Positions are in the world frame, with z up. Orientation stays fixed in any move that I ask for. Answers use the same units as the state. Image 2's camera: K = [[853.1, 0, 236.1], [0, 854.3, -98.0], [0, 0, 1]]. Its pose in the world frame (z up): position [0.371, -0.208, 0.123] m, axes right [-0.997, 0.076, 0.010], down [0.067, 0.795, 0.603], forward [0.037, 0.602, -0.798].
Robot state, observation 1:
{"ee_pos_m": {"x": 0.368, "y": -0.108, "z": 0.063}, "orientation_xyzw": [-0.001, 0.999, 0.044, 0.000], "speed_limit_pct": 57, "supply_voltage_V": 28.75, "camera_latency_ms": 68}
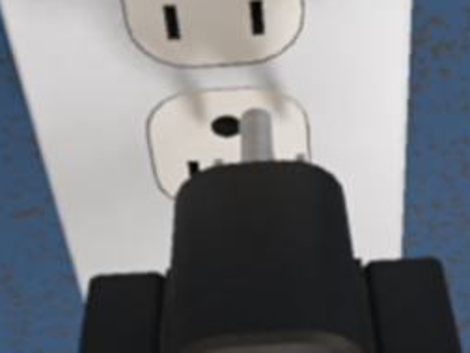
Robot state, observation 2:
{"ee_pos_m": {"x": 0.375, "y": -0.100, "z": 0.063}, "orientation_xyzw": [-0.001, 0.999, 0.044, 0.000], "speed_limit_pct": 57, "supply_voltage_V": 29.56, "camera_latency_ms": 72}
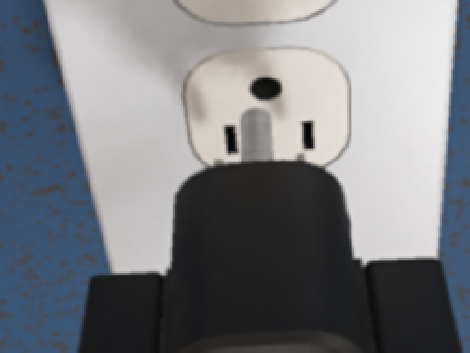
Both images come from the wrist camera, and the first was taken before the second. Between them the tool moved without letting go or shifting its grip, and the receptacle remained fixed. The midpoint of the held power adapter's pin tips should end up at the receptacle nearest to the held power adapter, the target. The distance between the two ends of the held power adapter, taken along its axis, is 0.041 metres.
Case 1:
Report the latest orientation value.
[-0.001, 0.999, 0.044, 0.000]
